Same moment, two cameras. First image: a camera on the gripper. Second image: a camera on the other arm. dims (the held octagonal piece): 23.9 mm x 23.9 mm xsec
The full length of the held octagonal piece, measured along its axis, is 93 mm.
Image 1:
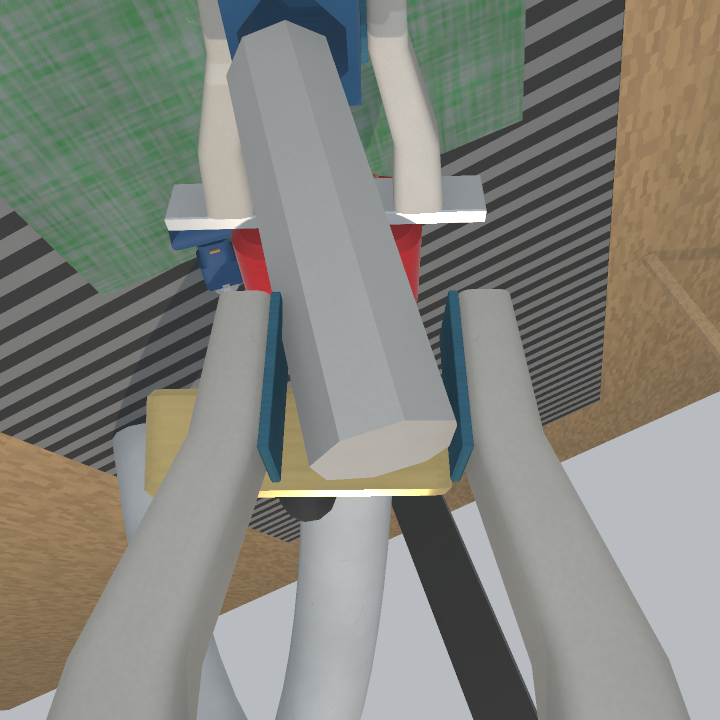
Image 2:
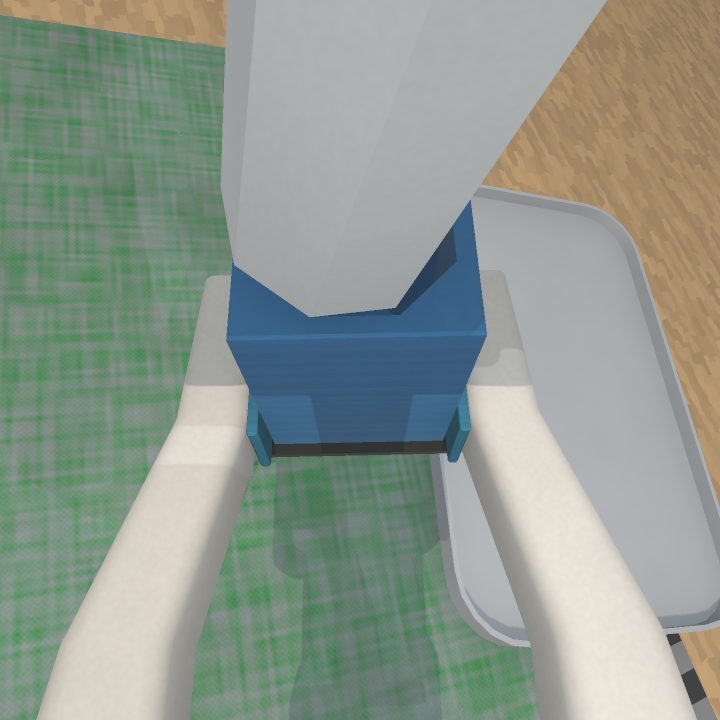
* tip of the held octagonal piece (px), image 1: (282, 74)
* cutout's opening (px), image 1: (294, 51)
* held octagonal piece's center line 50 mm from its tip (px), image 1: (329, 243)
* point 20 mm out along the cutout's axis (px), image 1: (288, 107)
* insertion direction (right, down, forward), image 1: [0.00, -0.86, 0.51]
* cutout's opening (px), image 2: (354, 228)
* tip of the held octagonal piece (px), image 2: (331, 218)
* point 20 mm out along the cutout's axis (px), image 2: (351, 99)
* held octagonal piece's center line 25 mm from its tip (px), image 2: (392, 40)
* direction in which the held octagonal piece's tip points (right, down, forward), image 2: [-0.23, 0.34, 0.91]
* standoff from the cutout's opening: 5.0 mm
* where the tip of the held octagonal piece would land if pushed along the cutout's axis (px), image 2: (333, 243)
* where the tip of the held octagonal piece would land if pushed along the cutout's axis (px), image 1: (284, 61)

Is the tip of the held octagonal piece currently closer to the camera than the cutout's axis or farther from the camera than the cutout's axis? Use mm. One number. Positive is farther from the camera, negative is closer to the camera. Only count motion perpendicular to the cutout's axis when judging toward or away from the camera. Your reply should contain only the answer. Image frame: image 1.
2.7

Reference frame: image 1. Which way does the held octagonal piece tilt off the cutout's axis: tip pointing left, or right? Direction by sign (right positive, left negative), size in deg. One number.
-14

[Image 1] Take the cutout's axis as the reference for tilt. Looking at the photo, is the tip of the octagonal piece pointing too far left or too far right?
It's pointing too far left.

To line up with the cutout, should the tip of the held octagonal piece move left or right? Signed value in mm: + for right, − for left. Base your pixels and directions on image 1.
2.0

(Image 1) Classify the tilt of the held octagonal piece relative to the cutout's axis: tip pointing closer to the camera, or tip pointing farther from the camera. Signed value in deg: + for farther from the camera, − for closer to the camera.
-1

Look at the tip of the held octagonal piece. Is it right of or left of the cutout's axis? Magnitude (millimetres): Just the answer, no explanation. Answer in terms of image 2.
left, 2.7 mm

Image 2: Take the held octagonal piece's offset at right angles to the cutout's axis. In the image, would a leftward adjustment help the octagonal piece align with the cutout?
No
